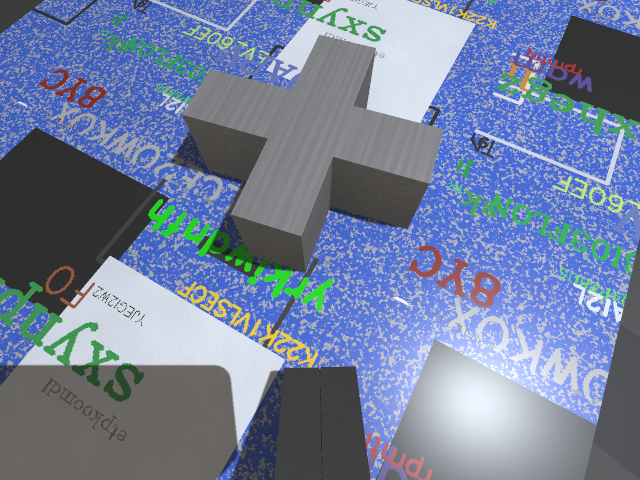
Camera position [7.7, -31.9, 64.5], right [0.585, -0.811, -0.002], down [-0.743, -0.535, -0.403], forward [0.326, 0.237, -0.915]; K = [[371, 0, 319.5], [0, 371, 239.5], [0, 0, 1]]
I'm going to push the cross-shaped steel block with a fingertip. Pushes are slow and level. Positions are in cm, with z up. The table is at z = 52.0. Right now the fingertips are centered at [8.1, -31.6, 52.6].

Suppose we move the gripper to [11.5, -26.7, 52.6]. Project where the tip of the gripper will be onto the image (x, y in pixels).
[265, 217]

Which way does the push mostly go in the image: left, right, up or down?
up

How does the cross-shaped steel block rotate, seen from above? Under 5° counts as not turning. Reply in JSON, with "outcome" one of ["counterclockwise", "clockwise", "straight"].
{"outcome": "clockwise"}

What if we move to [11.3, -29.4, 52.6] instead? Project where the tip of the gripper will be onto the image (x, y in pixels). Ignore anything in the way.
[322, 262]

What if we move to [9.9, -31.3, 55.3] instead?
[355, 308]
